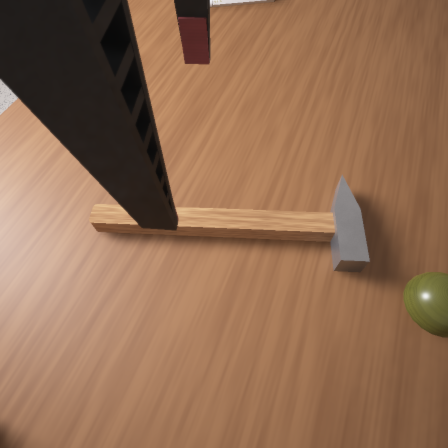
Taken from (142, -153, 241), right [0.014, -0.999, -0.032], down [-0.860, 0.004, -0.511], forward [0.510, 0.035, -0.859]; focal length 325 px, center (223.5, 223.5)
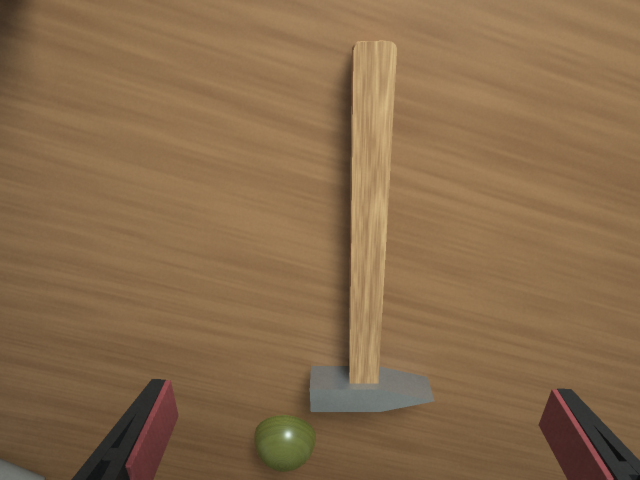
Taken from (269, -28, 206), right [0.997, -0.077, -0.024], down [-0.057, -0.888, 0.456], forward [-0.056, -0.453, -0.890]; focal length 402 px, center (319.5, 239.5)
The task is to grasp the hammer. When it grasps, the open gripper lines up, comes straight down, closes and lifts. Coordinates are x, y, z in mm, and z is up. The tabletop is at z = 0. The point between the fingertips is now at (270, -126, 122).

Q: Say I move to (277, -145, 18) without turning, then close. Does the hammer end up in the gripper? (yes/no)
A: no

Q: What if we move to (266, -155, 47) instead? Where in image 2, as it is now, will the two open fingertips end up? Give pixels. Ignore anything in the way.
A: (231, 317) and (451, 322)

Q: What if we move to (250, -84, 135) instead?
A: (26, 317) and (511, 327)

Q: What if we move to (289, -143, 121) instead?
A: (247, 431) and (595, 440)
